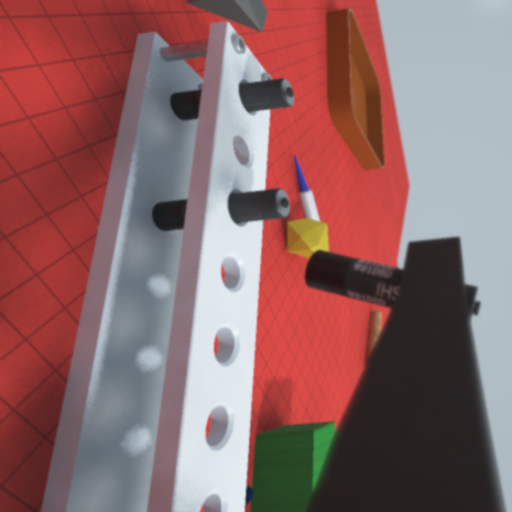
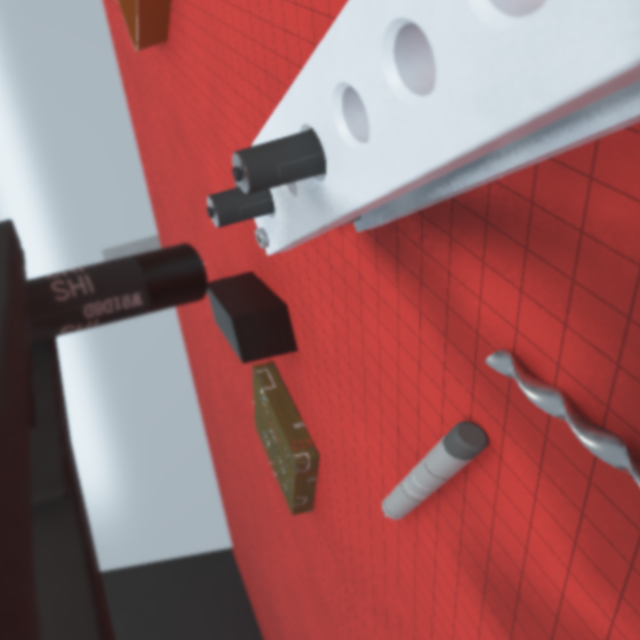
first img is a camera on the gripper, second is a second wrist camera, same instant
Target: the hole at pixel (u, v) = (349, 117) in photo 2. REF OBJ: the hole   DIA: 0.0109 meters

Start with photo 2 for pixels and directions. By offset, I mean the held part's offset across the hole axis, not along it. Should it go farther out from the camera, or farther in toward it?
Farther out from the camera, 9.8 mm.

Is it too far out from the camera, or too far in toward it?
Too far in toward the camera, 9.8 mm.

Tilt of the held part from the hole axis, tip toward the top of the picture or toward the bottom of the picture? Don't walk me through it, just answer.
Down

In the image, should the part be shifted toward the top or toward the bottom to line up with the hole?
Toward the top

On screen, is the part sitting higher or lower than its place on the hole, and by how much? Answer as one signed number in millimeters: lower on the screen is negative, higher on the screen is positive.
-19.2 mm

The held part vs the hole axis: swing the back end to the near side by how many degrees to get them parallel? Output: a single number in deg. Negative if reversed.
-19

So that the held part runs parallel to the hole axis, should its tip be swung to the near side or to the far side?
Near side
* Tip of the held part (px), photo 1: (314, 268)
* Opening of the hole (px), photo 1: (233, 272)
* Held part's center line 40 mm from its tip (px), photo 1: (458, 303)
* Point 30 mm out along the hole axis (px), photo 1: (321, 263)
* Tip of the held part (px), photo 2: (193, 271)
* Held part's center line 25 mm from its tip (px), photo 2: (58, 303)
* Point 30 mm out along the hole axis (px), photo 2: (187, 164)
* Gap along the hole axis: 36.1 mm
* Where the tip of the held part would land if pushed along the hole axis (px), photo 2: (411, 214)
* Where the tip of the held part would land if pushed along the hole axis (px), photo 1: (186, 281)

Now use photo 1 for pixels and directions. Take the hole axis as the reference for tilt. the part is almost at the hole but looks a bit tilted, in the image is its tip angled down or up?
its tip is angled up.

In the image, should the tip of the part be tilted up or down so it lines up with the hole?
down
